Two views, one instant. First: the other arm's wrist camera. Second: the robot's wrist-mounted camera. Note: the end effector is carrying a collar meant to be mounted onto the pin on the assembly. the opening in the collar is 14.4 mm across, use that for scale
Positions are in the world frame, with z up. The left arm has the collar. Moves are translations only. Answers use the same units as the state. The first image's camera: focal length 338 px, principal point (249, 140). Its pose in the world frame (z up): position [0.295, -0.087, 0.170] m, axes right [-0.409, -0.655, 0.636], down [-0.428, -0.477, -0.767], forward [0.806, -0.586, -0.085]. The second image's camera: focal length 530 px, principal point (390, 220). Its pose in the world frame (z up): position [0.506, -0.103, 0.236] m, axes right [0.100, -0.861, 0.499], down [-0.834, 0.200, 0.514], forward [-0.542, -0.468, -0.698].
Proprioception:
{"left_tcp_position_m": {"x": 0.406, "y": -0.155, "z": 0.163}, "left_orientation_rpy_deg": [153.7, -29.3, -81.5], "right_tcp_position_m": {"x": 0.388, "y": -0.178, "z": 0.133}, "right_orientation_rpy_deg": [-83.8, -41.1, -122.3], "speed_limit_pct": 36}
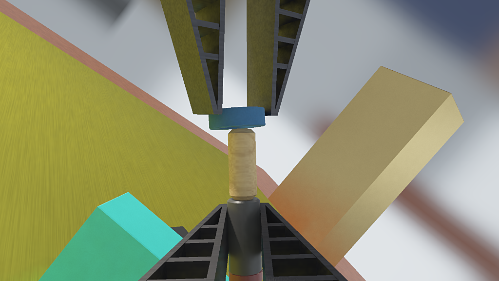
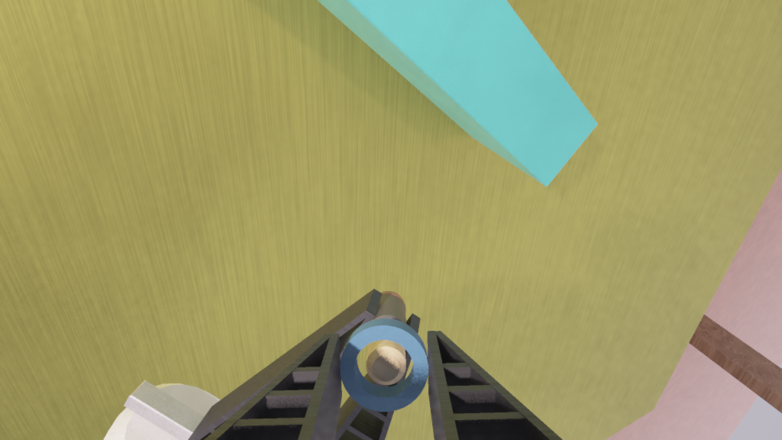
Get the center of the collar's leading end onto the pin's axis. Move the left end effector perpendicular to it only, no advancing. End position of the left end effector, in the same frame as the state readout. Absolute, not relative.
{"x": 0.404, "y": -0.155, "z": 0.164}
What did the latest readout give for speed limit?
36%
